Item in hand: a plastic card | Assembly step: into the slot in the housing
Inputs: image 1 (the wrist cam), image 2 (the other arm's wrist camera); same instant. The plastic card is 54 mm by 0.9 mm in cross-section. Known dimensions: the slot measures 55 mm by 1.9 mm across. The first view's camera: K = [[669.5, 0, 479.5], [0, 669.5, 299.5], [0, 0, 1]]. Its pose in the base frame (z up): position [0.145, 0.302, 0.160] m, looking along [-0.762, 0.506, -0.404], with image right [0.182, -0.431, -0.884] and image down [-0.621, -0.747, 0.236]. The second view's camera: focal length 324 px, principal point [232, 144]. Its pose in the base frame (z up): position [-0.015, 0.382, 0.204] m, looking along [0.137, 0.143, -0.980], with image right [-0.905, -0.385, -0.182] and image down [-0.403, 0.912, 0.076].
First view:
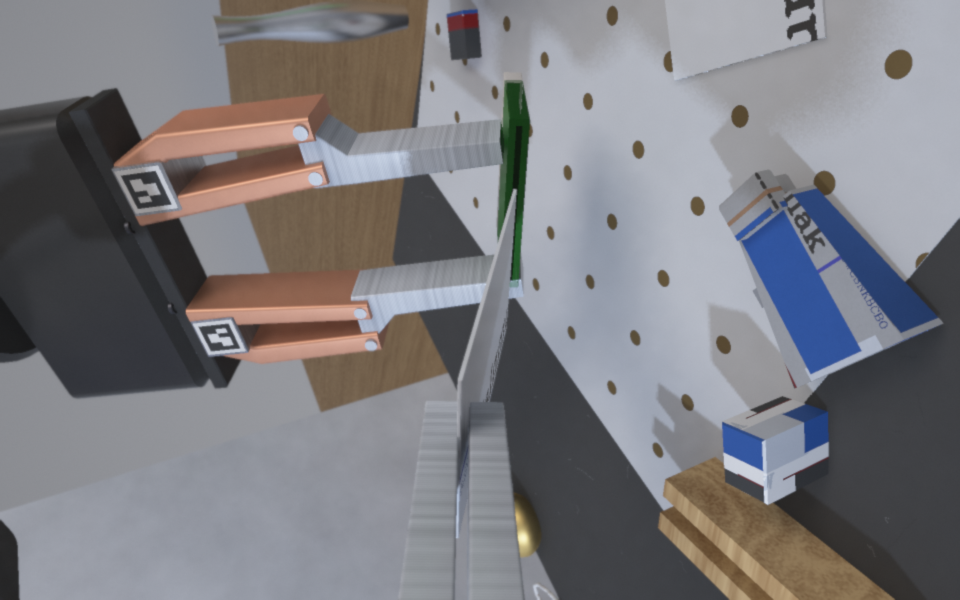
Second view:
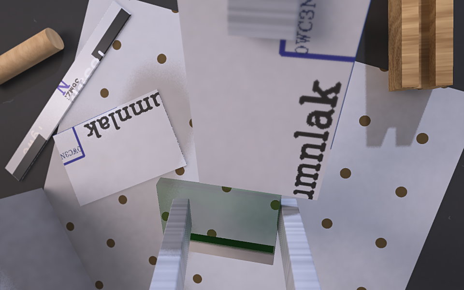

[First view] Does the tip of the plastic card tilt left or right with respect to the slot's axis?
right
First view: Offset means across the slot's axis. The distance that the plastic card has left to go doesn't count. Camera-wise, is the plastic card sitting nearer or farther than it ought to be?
farther
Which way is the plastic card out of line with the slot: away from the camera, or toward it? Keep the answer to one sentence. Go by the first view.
It is out of line away from the camera.
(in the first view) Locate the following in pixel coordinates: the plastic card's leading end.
[509, 263]
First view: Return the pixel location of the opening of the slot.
[514, 209]
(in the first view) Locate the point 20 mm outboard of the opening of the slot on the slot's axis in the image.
[517, 242]
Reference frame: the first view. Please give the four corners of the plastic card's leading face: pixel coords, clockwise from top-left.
[513, 192], [516, 193], [506, 324], [504, 324]
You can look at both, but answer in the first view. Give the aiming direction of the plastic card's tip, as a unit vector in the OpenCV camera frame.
[0.17, -0.58, 0.80]
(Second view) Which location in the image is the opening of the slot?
[217, 189]
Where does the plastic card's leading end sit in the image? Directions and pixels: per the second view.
[256, 190]
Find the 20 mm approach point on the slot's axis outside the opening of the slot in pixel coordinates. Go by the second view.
[217, 153]
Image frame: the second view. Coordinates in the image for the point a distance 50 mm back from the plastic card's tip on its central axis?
[262, 99]
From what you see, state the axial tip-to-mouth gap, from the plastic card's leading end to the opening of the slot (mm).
2.5 mm
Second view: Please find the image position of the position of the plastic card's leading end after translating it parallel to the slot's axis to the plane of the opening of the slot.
[256, 195]
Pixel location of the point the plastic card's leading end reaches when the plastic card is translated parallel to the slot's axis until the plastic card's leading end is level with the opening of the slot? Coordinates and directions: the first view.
[509, 259]
